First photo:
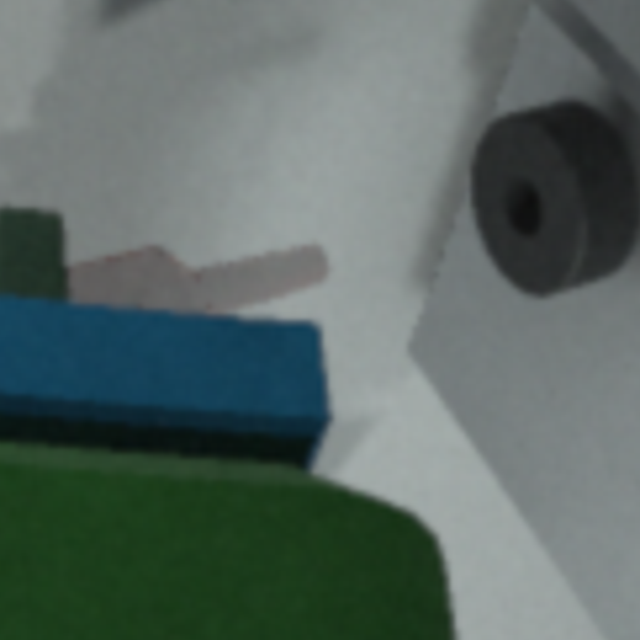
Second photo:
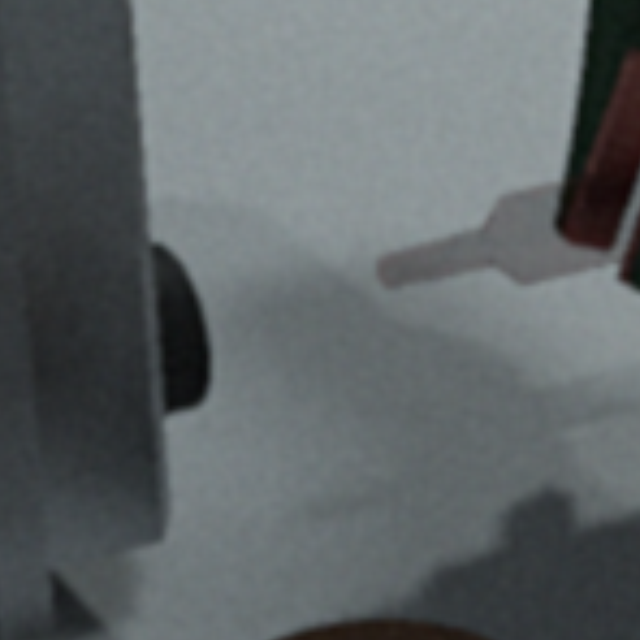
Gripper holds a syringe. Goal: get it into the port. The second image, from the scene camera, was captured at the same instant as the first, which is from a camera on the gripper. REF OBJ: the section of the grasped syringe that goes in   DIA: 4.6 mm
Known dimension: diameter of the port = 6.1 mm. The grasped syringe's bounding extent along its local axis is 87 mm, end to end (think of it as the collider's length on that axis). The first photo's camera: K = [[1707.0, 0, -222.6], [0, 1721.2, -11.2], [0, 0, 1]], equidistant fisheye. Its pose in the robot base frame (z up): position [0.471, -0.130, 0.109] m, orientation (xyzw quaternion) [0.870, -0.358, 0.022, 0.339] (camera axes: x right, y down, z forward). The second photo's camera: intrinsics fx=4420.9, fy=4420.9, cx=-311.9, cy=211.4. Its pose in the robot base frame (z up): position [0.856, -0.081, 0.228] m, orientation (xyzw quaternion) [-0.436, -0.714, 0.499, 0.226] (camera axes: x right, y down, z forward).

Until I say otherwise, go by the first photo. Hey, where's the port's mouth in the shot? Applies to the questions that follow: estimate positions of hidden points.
(523, 206)
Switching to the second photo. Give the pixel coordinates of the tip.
(383, 273)
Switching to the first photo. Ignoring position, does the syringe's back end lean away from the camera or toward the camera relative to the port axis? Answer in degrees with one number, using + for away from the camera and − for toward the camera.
0.0
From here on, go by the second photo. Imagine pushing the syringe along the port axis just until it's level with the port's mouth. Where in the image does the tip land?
(177, 324)
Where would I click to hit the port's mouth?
(177, 324)
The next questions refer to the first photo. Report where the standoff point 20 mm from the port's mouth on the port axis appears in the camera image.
(355, 253)
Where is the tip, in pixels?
(318, 263)
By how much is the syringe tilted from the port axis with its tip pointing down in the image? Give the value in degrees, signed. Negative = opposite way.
0.0
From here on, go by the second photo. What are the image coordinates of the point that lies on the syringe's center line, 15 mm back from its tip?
(509, 241)
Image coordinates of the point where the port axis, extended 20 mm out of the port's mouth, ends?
(349, 281)
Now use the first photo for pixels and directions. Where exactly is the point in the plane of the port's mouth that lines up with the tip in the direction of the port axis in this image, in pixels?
(523, 206)
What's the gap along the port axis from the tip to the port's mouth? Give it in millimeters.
24 mm
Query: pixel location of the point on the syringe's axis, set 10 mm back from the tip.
(223, 288)
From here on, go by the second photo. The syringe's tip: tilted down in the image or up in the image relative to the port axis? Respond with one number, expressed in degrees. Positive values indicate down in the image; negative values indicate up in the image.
0.0
